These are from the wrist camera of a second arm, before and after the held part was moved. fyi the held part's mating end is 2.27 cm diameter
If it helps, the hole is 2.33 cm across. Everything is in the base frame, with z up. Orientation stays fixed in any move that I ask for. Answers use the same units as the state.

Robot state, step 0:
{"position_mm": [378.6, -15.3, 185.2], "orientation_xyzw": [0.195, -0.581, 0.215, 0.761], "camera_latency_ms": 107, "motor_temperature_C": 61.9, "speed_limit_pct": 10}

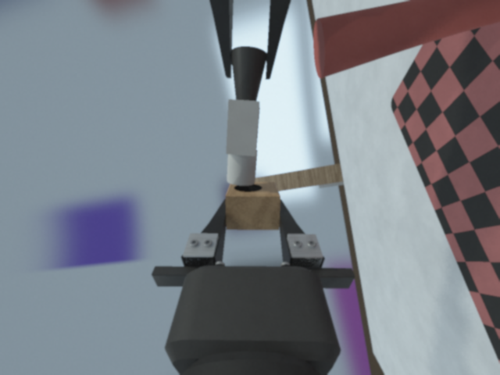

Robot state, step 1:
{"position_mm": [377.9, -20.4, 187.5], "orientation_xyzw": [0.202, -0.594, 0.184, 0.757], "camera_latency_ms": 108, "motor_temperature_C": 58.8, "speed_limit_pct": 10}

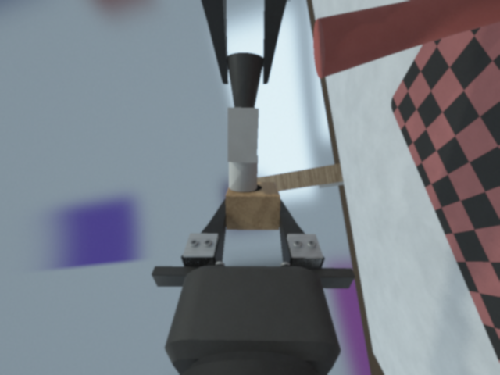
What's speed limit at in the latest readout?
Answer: 10%
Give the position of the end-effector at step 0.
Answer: [378.6, -15.3, 185.2]
